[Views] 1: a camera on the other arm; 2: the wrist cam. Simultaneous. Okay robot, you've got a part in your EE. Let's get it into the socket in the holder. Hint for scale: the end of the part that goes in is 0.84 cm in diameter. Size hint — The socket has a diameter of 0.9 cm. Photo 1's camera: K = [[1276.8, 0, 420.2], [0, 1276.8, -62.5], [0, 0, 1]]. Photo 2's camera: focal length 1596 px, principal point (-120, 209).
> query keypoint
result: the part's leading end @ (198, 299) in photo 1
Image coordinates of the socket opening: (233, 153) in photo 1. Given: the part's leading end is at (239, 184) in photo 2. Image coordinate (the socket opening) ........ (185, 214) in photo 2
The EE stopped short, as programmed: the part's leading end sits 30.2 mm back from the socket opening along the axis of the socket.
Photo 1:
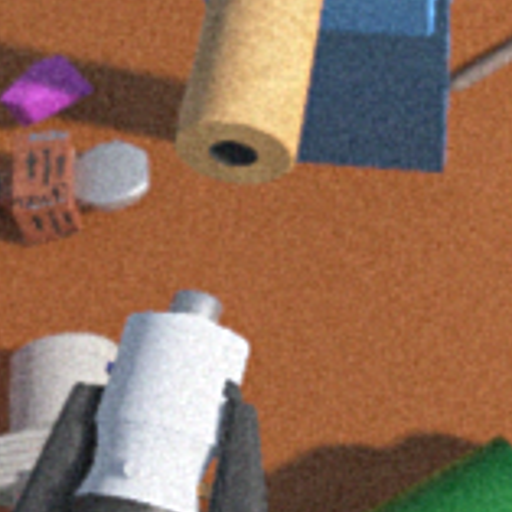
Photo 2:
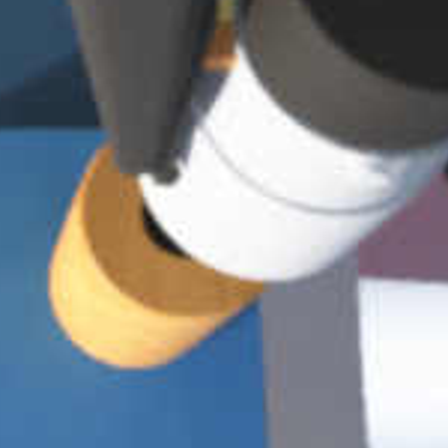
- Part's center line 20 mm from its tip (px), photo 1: (162, 422)
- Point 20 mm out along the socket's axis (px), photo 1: (212, 253)
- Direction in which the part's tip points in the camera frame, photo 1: [0.18, -0.81, 0.56]
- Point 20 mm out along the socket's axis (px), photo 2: (217, 171)
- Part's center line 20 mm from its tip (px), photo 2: (314, 96)
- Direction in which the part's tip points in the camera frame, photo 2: [-0.06, 0.31, 0.95]
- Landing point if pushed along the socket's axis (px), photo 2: (187, 247)
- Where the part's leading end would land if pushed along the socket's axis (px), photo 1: (231, 143)
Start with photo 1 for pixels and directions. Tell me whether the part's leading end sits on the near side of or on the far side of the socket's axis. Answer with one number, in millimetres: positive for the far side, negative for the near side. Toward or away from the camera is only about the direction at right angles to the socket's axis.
-3
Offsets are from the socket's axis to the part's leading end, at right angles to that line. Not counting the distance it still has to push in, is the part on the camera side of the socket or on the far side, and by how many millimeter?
On the camera side, 3 mm.
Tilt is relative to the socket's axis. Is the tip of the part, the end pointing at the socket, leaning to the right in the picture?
Yes
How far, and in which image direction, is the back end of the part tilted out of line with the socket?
4° to the left
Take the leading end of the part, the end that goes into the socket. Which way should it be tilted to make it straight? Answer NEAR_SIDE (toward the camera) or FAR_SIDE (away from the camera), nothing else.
FAR_SIDE
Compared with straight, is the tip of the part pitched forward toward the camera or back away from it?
The tip is pitched forward toward the camera.
